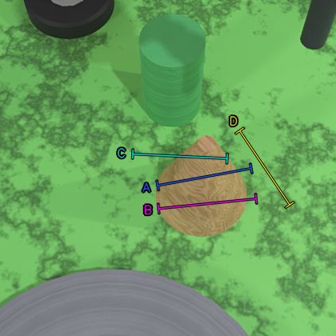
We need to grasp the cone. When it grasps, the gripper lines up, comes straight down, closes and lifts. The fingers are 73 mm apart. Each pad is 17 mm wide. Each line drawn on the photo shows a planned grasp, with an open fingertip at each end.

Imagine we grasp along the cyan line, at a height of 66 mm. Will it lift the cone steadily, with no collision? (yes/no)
yes
